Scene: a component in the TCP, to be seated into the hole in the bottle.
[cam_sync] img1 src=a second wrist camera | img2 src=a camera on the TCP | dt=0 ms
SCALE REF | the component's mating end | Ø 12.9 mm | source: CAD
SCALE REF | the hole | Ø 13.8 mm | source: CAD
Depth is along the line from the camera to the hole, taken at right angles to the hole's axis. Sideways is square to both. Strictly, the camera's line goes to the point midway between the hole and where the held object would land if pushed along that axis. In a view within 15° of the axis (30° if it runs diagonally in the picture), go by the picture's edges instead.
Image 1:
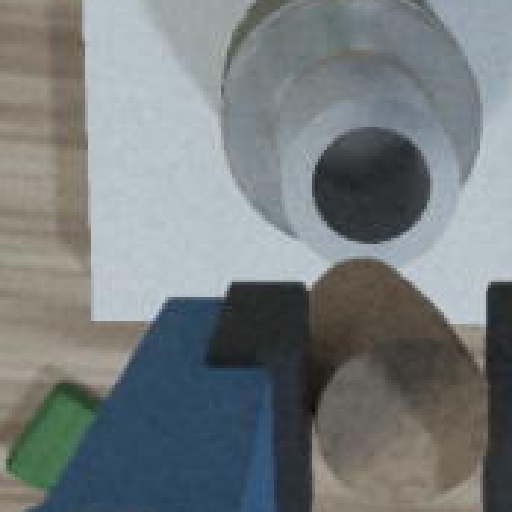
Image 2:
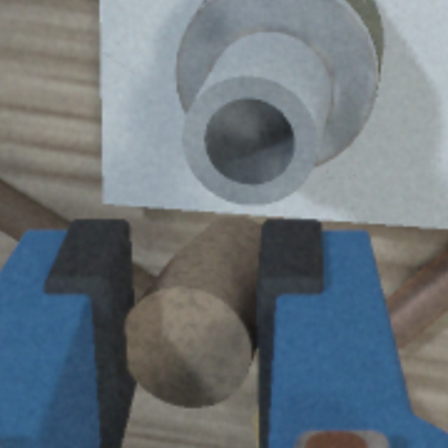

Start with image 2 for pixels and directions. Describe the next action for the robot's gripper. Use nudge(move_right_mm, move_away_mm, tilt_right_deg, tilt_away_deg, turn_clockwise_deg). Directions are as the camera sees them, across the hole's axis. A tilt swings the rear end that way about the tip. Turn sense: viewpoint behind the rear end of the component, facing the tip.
nudge(-3.8, 2.1, 4, 0, 0)
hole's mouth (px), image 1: (371, 186)
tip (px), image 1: (360, 309)
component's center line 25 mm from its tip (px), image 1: (405, 420)
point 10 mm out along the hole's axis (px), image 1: (378, 208)
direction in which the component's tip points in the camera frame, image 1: [-0.16, -0.39, 0.91]
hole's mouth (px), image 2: (249, 142)
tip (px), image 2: (237, 254)
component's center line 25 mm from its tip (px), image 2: (187, 346)
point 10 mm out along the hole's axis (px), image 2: (240, 164)
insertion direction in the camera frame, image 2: [0.09, -0.36, 0.93]
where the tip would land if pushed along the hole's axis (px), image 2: (277, 139)
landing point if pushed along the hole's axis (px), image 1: (334, 192)
